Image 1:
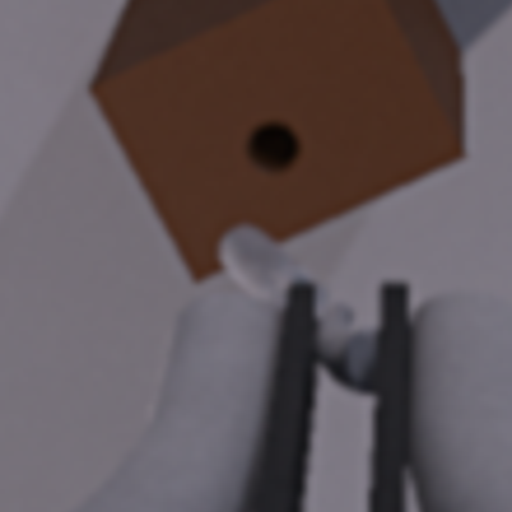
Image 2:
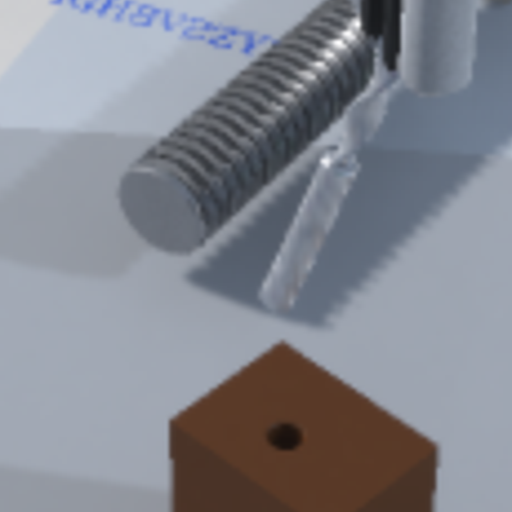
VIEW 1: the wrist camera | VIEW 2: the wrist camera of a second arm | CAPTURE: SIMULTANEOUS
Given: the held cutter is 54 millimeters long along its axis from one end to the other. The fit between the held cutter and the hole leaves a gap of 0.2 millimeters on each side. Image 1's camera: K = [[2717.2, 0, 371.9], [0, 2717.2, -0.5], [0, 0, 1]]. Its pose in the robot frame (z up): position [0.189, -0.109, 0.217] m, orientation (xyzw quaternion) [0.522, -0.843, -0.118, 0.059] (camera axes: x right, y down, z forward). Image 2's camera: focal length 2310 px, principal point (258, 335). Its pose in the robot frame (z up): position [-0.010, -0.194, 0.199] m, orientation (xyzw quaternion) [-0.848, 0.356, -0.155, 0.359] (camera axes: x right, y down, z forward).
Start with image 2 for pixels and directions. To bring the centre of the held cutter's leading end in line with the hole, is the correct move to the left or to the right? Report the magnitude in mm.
2 mm right
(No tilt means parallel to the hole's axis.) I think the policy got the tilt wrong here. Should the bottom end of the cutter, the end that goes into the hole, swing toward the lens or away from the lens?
toward
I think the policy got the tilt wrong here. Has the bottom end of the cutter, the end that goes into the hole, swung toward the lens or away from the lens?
away
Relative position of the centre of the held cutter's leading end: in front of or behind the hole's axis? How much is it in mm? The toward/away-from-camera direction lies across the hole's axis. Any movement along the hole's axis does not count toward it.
0 mm
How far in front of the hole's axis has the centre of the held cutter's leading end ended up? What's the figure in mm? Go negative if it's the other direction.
0
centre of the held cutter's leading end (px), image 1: (245, 250)
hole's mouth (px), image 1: (274, 147)
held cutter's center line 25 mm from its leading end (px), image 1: (292, 295)
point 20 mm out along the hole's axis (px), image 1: (259, 227)
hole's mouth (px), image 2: (286, 435)
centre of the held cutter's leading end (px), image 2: (275, 300)
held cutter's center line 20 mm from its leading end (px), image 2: (329, 186)
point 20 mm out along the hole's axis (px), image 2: (288, 315)
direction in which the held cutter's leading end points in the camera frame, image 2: [-0.29, 0.61, 0.74]
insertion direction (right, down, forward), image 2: [-0.01, 0.72, 0.69]
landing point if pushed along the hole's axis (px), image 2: (273, 432)
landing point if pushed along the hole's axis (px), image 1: (263, 161)
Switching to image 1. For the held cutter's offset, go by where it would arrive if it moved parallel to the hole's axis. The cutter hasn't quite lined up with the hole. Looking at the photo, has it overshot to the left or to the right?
It has overshot to the left.
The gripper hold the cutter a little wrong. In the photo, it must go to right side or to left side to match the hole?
Right side
